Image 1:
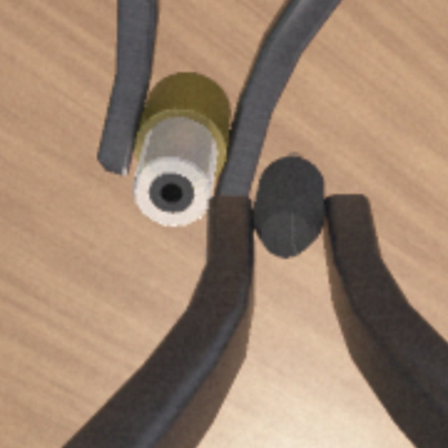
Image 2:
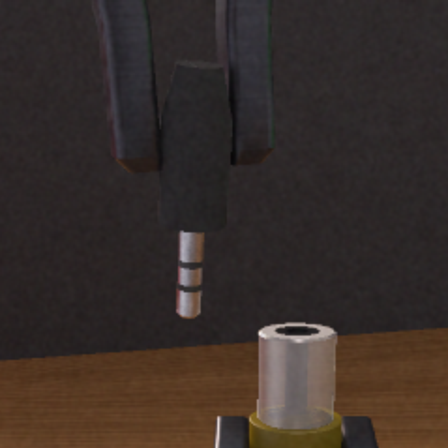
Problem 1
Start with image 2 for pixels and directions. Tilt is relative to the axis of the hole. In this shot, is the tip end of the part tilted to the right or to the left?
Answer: It's tilted to the left.
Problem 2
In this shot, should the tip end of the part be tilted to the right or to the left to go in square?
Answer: It should be tilted to the right.
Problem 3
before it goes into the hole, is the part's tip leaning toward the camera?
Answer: no
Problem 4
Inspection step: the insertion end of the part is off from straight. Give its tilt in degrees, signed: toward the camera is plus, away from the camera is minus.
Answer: -11.2°
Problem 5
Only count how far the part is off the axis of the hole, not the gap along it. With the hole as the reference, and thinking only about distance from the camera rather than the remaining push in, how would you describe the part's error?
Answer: Closer to the camera than the target
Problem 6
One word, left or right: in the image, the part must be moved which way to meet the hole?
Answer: right
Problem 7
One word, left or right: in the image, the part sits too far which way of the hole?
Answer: left
